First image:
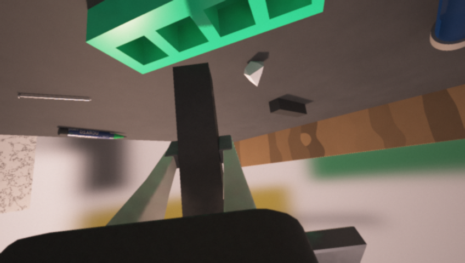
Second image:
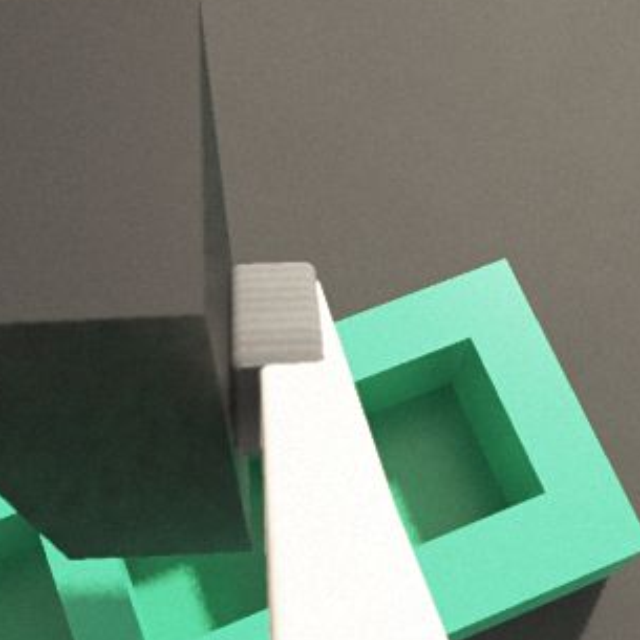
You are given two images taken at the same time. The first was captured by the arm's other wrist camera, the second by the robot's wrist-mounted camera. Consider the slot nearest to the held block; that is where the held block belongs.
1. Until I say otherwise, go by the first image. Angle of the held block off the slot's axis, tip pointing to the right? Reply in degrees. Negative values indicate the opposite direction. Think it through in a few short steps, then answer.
Tip at (194, 74)
50 mm back along its center line: (201, 149)
If it were straight, that would be at (200, 150)
The difference has a component of 1.1 px to the right
At about 1.71 px/mm, that's 1.1 / 1.71 = 0.6 mm
Its rear end leans asin(0.6 / 50) = 1° that way, so its tip points to the left
So: -1
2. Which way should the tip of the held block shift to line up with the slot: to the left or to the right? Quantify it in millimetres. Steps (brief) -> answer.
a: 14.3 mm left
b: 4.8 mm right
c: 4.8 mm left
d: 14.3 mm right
Tip at (194, 74), slot at (183, 36)
Gap along the axis ≈ 26.2 mm
Pushed straight in, it lands at (191, 38)
Its miss has a component of 7.4 px to the right
Scale that way ≈ 1.53 px/mm
Offset = 7.4 / 1.53 = 4.8 mm
So: c
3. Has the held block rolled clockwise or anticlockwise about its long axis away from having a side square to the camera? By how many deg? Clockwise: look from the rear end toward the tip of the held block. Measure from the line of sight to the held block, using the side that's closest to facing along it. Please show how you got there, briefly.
Across its tip, its midline runs from (177, 76) to (210, 72)
Square to the camera, that would run from (177, 74) to (210, 73)
So it's rolled about 9° anticlockwise
So: Anticlockwise, 9°
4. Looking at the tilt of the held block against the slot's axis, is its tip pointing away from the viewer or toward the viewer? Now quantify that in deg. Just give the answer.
Away, 2°
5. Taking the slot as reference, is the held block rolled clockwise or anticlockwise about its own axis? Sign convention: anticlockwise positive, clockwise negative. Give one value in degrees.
-19
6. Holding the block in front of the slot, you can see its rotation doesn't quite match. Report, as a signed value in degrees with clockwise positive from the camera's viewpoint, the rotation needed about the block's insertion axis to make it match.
-19 degrees
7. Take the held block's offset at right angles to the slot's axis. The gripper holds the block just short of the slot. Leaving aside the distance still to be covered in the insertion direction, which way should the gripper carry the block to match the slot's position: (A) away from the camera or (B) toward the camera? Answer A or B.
B
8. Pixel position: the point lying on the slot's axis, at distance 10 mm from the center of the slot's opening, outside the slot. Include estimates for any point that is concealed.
(184, 49)
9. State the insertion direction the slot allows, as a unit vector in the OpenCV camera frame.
[-0.11, -0.97, 0.20]
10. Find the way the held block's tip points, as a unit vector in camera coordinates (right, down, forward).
[-0.13, -0.96, 0.23]
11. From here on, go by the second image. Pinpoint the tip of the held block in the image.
(160, 465)
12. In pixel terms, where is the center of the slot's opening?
(206, 533)
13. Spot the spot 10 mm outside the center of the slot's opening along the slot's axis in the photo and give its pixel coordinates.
(203, 518)
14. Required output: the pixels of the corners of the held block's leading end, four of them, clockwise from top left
(72, 383), (246, 376), (251, 551), (69, 560)
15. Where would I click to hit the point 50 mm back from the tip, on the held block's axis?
(103, 338)
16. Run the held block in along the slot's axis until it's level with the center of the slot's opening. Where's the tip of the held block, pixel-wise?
(174, 512)
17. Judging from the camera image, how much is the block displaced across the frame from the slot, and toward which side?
4.5 mm toward the left
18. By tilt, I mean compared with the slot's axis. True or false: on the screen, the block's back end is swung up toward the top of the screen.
False
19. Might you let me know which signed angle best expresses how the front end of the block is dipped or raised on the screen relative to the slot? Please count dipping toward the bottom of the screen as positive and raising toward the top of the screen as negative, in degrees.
-2°
